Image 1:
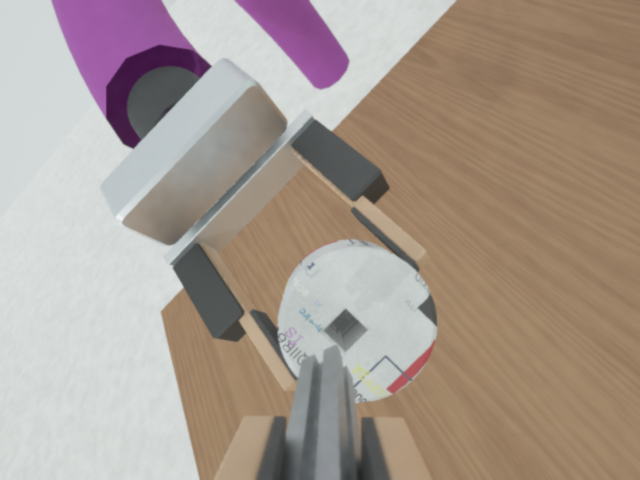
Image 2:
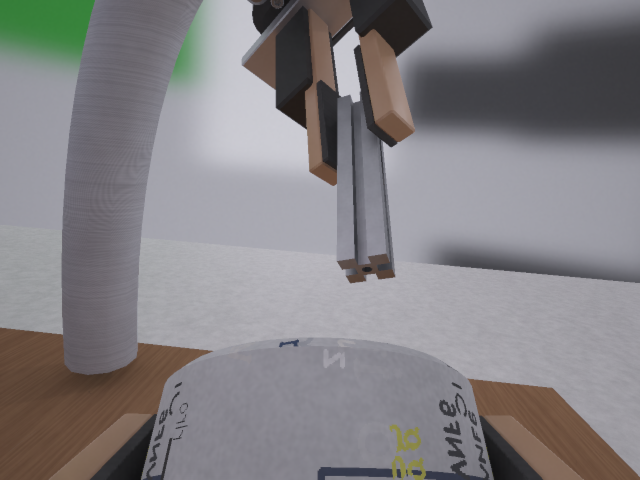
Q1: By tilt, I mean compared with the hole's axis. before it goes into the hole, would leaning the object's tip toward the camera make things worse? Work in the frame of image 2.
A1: no

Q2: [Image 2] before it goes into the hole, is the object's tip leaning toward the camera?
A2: no

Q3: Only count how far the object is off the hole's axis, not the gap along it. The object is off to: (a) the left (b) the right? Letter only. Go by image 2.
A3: b

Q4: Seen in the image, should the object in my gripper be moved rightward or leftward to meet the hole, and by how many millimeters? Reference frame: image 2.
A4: Leftward, 6.8 mm

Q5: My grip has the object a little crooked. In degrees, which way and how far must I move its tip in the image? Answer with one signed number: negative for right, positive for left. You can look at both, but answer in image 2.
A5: -1.9°

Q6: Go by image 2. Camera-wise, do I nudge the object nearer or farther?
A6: farther

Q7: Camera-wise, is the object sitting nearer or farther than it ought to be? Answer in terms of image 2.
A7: nearer
